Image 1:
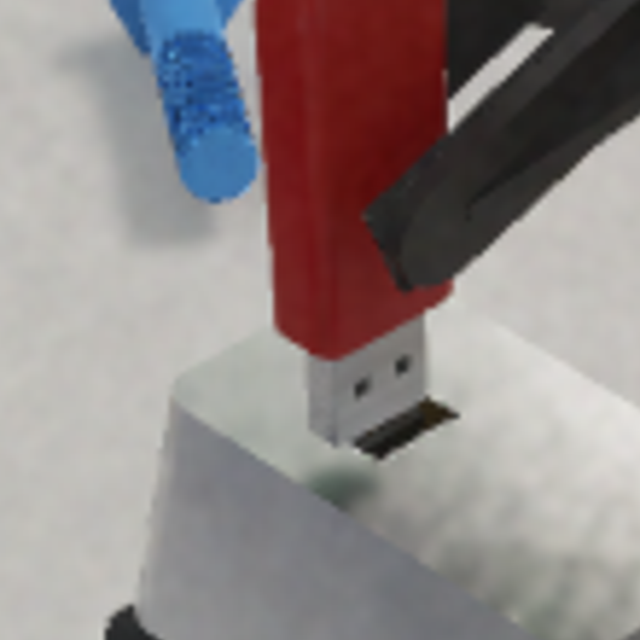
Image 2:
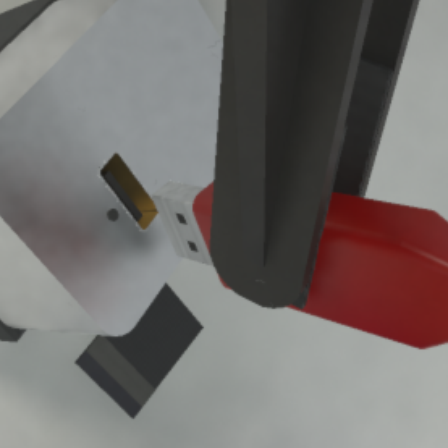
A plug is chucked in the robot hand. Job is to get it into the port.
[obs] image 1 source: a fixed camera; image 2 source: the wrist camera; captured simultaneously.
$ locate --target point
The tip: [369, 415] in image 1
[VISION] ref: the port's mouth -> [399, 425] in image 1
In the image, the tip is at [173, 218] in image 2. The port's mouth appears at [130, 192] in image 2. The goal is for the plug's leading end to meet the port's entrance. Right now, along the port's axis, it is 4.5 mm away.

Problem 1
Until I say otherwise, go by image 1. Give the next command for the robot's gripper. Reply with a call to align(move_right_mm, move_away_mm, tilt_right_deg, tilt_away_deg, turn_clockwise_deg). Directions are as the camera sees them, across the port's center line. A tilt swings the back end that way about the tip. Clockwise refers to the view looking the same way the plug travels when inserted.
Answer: align(3.1, 5.7, 12, 2, -9)
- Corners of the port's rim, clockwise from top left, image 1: [340, 436], [419, 390], [457, 414], [378, 461]
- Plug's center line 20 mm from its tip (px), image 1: [360, 242]
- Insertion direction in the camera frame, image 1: [-0.12, 0.72, 0.69]
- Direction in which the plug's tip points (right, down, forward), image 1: [0.10, 0.73, 0.68]
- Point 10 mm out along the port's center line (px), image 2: [172, 187]
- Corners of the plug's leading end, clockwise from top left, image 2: [149, 195], [169, 179], [194, 240], [176, 256]
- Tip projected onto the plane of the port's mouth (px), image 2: [154, 220]
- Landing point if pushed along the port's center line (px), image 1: [361, 452]
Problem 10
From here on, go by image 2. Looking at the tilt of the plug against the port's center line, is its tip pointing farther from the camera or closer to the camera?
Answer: Farther
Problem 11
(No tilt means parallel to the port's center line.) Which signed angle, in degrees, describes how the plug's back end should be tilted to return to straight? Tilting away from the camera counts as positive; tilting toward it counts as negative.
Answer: +2.4°
